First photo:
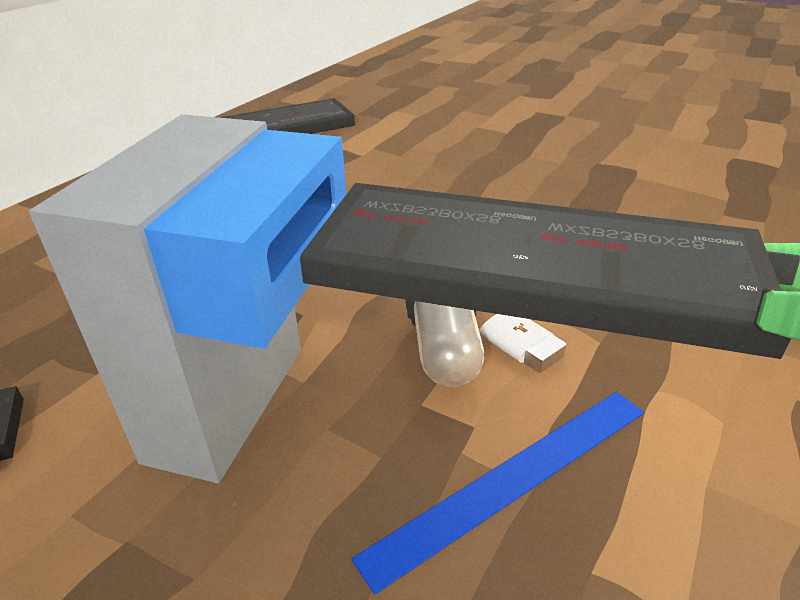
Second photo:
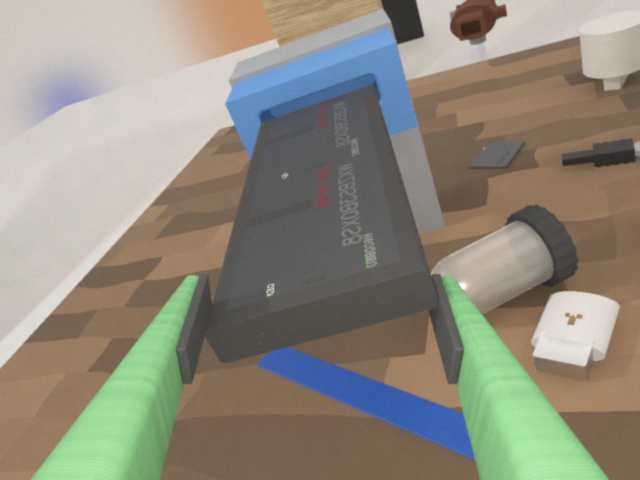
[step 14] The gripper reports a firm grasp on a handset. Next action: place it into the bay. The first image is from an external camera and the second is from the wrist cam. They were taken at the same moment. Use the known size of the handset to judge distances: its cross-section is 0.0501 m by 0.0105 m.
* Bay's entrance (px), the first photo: (305, 225)
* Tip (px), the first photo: (332, 228)
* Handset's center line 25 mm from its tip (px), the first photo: (406, 238)
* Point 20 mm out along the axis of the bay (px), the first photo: (363, 233)
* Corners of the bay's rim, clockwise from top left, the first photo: (332, 173), (335, 206), (273, 286), (267, 250)
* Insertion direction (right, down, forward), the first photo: [-0.96, -0.15, 0.23]
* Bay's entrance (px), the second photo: (319, 108)
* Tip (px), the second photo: (319, 115)
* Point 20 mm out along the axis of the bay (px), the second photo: (319, 124)
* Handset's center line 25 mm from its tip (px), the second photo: (319, 137)
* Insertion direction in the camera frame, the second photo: [0.00, -0.53, 0.85]
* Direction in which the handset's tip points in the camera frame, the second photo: [0.00, -0.53, 0.85]
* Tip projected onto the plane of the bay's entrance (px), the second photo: (319, 108)
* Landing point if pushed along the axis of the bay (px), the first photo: (305, 225)
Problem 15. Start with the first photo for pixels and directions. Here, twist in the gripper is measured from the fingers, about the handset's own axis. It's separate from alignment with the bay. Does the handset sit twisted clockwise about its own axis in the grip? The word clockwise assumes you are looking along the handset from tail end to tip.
No
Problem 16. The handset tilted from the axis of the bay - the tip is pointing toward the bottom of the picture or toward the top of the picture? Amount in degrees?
0.3 degrees up
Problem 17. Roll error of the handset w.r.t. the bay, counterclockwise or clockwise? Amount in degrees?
0.0 degrees
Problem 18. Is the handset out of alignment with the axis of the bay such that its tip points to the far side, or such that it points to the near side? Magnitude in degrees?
0.0 degrees
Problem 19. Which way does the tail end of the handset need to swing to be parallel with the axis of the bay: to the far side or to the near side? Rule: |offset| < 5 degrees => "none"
none
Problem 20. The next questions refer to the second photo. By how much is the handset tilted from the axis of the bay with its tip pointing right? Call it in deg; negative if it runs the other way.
0.1
